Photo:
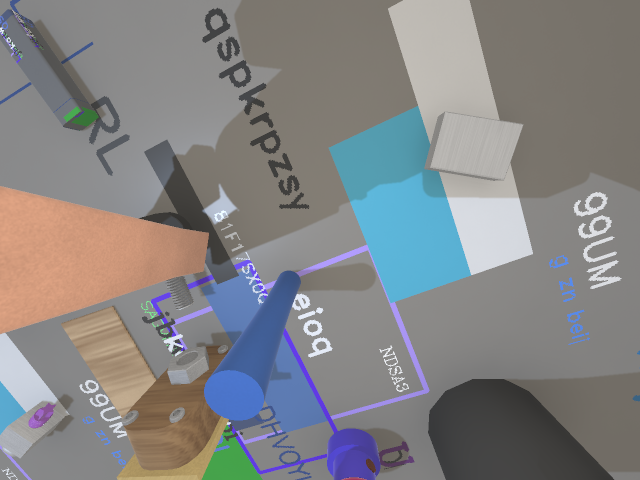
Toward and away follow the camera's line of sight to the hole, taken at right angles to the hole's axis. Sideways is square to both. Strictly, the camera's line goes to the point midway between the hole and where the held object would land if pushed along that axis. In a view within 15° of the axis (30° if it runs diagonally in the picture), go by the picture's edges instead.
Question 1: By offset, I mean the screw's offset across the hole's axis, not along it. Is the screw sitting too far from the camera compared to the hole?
Yes

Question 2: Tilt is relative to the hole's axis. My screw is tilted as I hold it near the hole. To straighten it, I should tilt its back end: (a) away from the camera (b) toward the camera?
b

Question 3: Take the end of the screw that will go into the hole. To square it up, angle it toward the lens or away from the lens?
Away from the lens

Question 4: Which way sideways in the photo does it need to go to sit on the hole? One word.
left

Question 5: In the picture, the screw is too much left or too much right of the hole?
Too much right

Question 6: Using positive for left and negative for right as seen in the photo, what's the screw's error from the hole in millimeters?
-6 mm

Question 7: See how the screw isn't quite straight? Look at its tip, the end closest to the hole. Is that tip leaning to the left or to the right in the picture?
Right

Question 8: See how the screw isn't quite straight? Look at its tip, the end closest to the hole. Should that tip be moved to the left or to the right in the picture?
Left

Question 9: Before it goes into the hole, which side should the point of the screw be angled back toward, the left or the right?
It should be angled back toward the left.
